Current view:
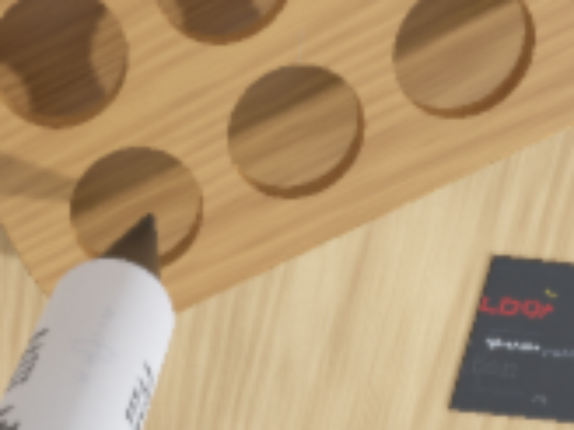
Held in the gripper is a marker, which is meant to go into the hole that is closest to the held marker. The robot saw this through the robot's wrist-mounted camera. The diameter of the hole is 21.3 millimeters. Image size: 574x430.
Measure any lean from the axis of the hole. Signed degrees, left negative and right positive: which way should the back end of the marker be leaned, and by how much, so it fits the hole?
+13°
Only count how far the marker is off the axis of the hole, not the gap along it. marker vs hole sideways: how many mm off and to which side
2 mm, right
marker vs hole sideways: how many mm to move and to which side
2 mm, left
